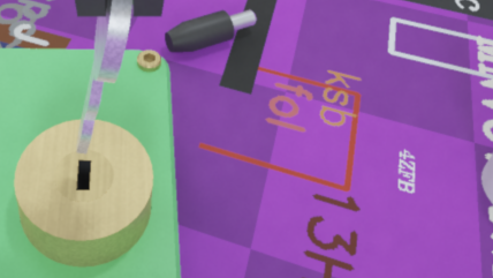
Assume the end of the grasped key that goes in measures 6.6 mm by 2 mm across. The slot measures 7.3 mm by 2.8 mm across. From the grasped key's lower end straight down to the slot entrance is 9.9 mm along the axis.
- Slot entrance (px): (83, 175)
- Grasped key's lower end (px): (81, 149)
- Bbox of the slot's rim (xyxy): [76, 160, 91, 190]
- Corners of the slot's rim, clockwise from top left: (78, 160), (91, 160), (89, 190), (76, 190)
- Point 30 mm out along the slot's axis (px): (78, 80)
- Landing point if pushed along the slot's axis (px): (83, 177)
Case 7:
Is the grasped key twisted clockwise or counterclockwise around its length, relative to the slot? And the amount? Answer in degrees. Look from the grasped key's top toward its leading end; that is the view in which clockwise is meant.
1 degree counterclockwise
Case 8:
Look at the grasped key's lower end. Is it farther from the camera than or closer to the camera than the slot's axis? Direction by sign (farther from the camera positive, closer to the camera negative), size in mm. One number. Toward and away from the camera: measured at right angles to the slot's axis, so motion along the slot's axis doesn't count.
-0.6
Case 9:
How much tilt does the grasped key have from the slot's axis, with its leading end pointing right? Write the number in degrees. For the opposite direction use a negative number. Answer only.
-10
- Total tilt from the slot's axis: 10 degrees
